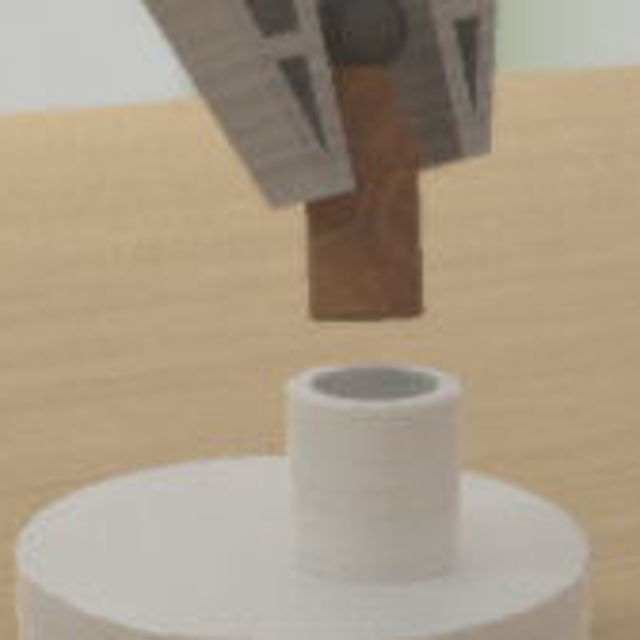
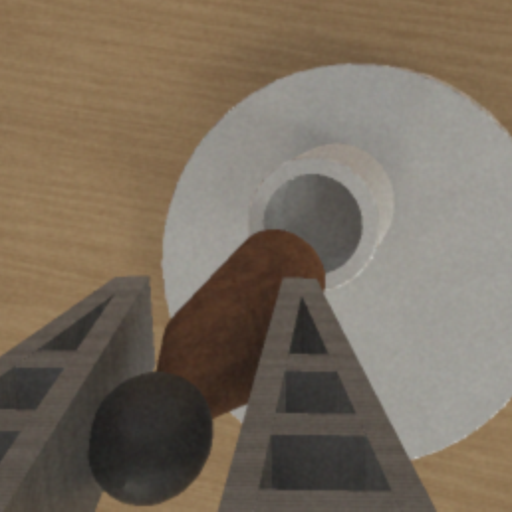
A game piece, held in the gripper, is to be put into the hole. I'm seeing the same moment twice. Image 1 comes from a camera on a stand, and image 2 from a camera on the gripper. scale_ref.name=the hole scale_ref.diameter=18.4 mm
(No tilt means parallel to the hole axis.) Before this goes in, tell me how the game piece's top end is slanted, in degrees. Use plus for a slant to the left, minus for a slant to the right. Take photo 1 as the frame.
+2°
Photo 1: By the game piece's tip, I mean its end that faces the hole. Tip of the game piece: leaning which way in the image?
Right
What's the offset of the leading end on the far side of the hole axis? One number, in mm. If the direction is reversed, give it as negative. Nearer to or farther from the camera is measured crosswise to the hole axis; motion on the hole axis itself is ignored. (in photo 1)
8.0
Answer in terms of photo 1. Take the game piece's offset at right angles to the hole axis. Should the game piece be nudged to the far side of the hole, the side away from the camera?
No
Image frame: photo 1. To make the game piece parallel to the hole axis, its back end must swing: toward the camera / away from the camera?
toward
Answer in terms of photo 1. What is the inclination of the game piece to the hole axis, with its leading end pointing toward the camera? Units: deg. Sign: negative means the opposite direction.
16
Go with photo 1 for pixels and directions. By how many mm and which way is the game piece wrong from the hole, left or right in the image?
1.1 mm left
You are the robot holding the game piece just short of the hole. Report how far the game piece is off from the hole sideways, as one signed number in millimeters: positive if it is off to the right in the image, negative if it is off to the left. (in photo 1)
-1.1 mm
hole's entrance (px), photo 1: [374, 383]
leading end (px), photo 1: [366, 318]
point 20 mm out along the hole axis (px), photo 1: [374, 245]
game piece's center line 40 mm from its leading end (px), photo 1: [357, 46]
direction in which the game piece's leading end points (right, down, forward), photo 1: [0.02, 1.00, -0.08]
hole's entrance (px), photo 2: [312, 224]
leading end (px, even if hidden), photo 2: [280, 272]
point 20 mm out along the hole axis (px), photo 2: [287, 248]
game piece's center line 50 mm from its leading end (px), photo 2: [118, 478]
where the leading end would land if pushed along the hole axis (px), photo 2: [290, 262]
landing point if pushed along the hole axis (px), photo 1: [366, 369]
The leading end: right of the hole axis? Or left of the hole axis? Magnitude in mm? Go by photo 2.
left, 4.0 mm
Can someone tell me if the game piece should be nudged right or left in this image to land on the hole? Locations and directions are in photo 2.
It should be nudged right.
